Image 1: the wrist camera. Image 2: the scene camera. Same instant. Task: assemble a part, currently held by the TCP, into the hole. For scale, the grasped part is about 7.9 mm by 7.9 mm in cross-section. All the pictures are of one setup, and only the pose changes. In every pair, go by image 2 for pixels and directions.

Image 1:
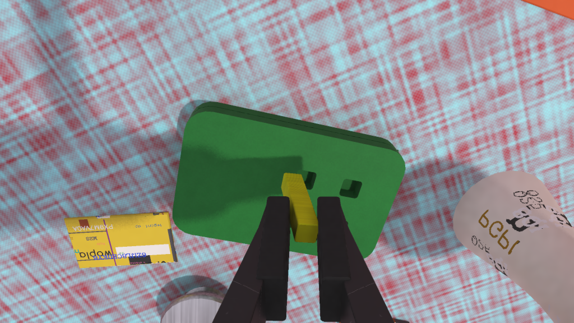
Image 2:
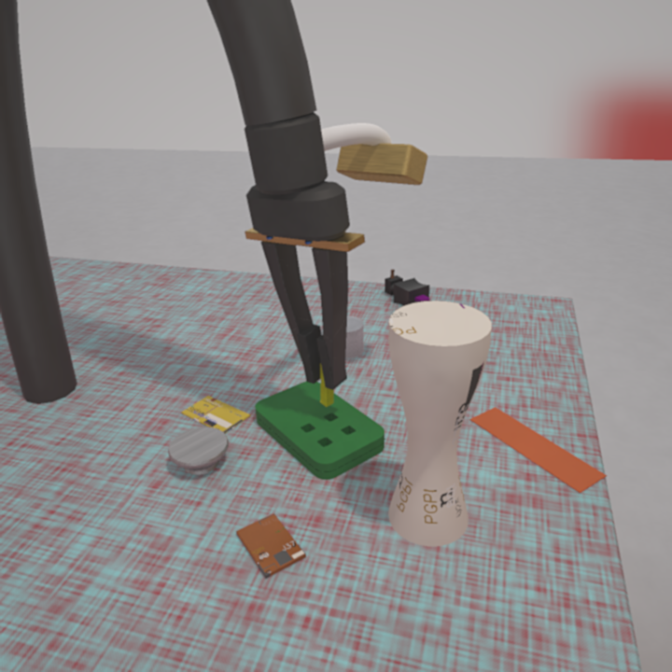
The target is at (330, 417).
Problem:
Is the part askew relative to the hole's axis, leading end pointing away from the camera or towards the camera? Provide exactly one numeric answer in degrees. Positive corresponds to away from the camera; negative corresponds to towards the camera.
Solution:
+5
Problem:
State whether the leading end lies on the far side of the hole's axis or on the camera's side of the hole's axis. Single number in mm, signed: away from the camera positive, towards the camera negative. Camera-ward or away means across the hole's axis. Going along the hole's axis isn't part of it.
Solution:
+7.3
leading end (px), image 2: (327, 402)
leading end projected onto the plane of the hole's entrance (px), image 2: (327, 411)
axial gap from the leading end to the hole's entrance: 8.4 mm

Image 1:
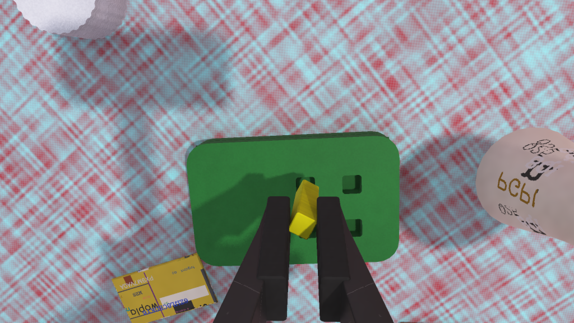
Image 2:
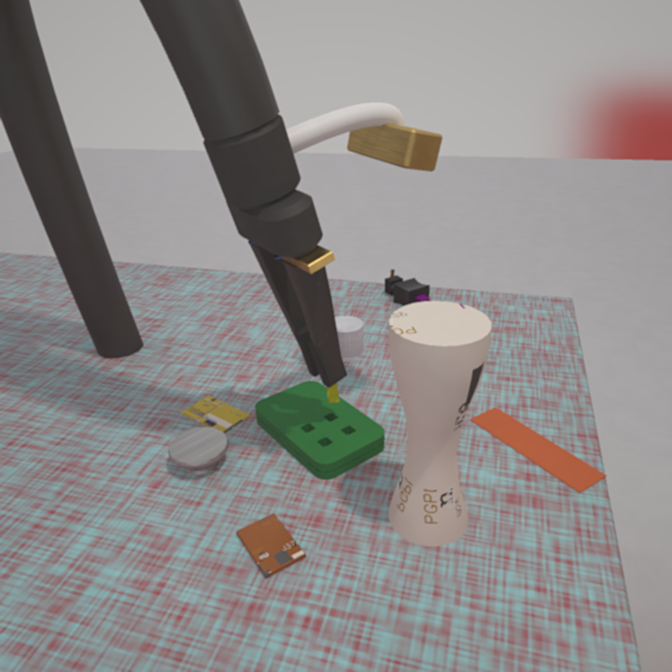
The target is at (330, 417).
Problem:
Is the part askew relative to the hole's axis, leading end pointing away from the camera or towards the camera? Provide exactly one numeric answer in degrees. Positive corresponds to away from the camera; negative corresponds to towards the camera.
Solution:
-1
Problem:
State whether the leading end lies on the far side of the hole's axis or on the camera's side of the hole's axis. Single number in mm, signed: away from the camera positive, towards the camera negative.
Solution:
+0.7
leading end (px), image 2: (333, 400)
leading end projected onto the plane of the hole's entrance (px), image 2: (334, 416)
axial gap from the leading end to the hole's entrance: 15.2 mm

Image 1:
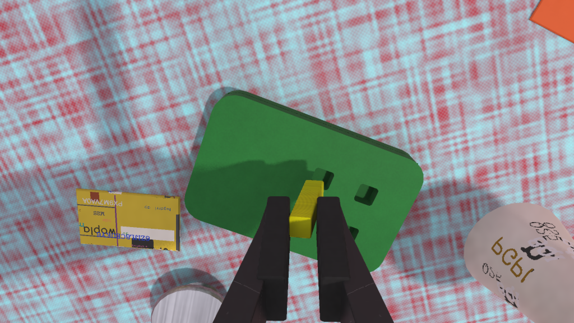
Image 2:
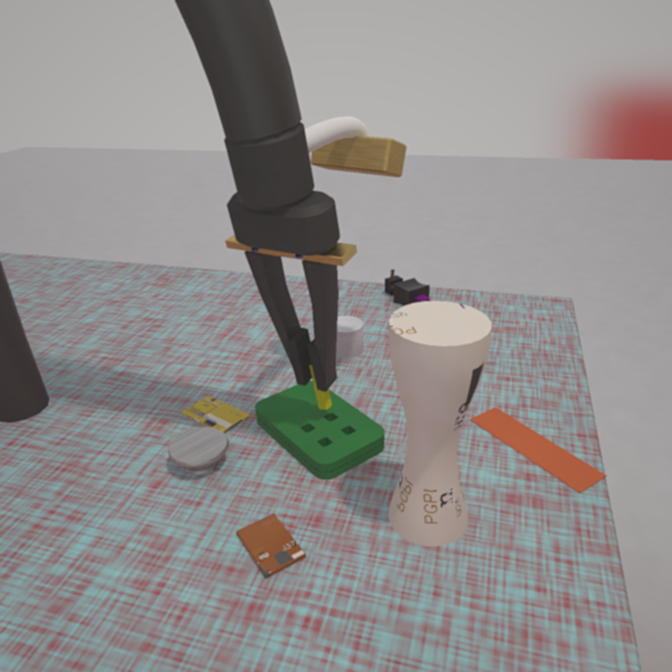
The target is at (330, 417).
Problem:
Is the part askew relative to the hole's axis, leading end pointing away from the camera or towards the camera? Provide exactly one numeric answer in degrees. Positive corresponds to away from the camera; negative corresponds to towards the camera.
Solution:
-7
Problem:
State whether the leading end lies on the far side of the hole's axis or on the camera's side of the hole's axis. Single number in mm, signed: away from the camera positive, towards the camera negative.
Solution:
+1.2
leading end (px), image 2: (325, 407)
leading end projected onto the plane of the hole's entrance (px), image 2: (326, 416)
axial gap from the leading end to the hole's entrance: 8.7 mm
